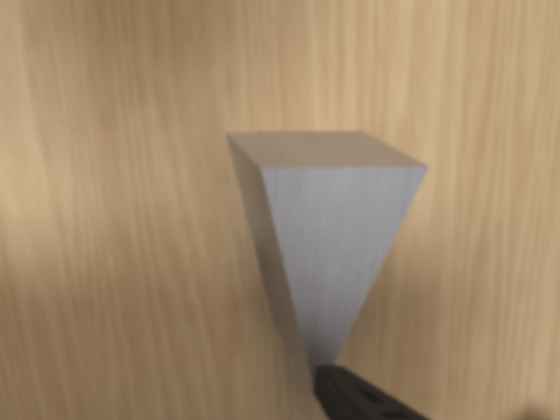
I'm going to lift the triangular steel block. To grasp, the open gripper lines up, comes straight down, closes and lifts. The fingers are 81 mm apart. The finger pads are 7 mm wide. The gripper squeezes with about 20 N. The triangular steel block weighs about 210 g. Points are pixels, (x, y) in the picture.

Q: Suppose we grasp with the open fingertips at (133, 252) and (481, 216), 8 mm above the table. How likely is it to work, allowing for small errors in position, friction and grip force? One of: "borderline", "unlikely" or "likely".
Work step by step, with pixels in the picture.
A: Way in: clear.
The fingers overlap it by 25 mm from their tips.
Width at the pads: 19 mm
Once gripped, the pads press on it about 15° from head-on.
Weight: about 210 g
Center of mass: (308, 223), 6 mm horizontally from the middle of where it's gripped
The pads can hold that.
Answer: likely
